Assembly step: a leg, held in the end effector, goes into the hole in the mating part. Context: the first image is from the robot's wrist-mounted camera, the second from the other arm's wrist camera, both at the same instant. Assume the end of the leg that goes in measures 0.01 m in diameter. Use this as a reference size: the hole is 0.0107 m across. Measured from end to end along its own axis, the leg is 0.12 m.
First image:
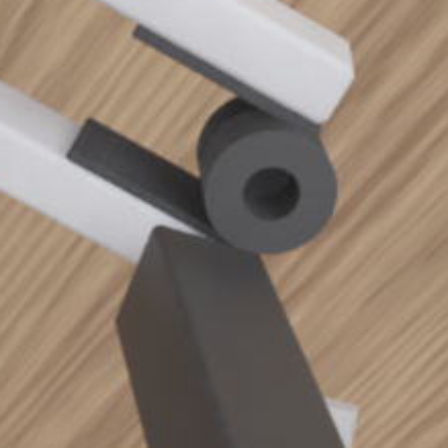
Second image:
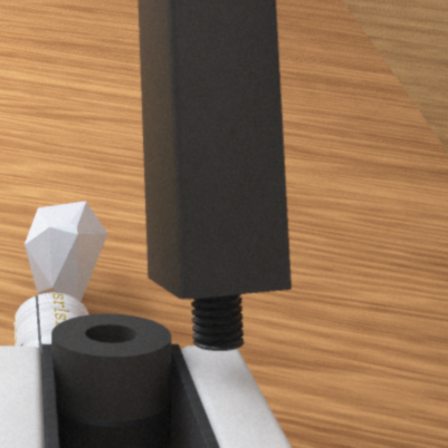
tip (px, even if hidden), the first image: (178, 263)
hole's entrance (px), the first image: (271, 194)
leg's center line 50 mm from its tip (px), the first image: (225, 398)
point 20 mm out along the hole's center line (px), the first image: (285, 237)
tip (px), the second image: (218, 343)
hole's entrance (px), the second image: (110, 333)
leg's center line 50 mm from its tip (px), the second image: (206, 86)
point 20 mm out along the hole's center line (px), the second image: (110, 239)
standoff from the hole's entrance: 0.8 mm
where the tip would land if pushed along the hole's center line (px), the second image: (218, 347)
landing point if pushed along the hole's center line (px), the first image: (178, 261)
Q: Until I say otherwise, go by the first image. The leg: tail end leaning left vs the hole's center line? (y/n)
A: no
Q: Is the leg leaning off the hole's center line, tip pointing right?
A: no
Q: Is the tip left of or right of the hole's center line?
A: left
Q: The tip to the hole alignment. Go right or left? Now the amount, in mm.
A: right, 19.6 mm
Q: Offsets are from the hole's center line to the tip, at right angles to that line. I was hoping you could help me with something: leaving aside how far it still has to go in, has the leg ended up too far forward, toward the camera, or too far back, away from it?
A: back
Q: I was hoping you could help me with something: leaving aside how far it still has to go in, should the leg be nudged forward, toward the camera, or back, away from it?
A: forward
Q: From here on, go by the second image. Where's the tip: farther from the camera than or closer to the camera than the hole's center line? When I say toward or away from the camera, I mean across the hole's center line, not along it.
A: closer
